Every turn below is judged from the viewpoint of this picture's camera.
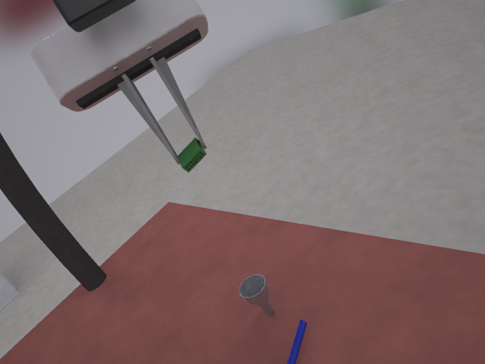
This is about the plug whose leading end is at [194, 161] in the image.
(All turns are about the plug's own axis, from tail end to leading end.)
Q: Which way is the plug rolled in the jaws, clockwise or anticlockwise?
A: Anticlockwise

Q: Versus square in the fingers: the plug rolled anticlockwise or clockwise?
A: Anticlockwise
